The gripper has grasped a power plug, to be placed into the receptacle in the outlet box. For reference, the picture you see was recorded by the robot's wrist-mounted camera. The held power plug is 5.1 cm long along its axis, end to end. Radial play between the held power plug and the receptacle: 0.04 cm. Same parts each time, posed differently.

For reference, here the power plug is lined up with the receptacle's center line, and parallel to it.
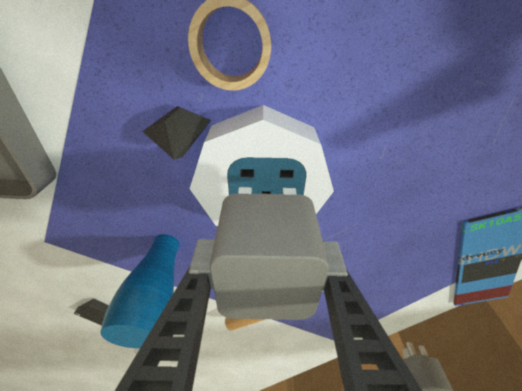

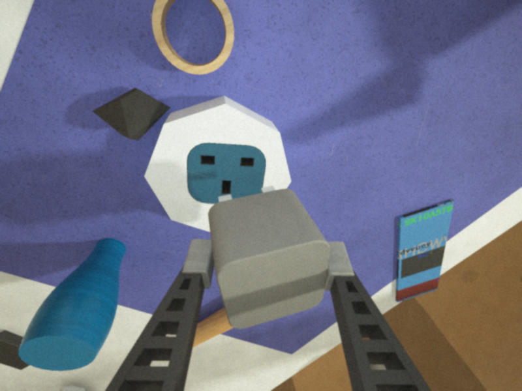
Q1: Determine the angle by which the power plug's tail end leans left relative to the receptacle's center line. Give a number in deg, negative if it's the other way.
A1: -5

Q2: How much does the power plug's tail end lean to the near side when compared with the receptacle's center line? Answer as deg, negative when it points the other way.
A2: -3

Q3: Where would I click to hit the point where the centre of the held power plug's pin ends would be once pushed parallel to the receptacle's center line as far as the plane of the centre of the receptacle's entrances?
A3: (244, 187)

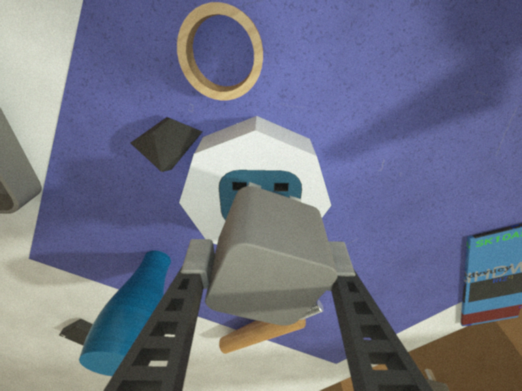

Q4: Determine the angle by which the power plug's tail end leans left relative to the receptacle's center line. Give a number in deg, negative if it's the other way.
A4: 1

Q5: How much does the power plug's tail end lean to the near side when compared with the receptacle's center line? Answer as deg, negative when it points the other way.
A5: -1

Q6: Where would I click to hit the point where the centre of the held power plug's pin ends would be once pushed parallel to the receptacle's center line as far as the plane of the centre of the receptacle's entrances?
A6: (266, 201)

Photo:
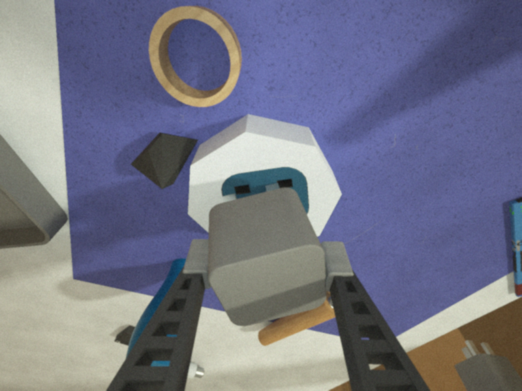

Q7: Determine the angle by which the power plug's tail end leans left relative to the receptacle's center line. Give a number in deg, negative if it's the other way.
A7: -10

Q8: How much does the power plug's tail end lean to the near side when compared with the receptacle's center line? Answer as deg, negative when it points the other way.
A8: 1

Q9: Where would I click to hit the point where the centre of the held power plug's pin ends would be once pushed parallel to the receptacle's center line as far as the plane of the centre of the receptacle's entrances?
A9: (254, 203)

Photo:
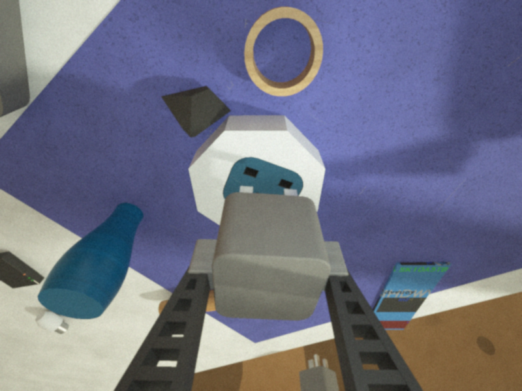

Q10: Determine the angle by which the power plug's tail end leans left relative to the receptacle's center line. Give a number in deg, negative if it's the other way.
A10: 0

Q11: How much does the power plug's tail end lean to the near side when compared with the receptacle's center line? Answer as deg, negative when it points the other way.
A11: 0

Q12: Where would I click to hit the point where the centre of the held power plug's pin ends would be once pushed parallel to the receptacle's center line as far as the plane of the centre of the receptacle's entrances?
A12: (266, 183)

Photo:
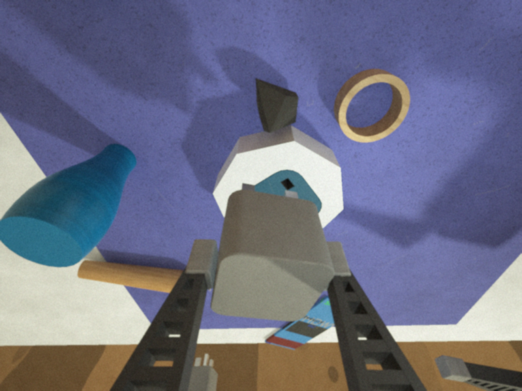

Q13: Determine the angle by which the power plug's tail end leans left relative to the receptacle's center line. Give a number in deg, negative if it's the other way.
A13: -1

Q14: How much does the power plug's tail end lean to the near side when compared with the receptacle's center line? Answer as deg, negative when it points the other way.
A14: -1

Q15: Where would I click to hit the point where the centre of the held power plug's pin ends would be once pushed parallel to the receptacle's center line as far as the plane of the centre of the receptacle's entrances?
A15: (264, 180)

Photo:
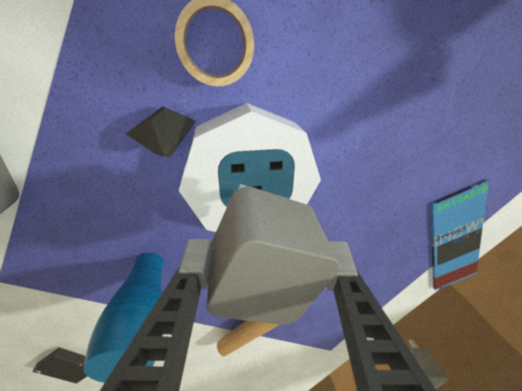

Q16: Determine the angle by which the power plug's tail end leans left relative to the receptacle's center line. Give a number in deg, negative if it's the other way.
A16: 3

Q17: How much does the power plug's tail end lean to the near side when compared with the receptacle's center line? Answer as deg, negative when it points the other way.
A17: -1

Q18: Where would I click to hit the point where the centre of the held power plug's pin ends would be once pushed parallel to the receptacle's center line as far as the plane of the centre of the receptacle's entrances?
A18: (252, 191)
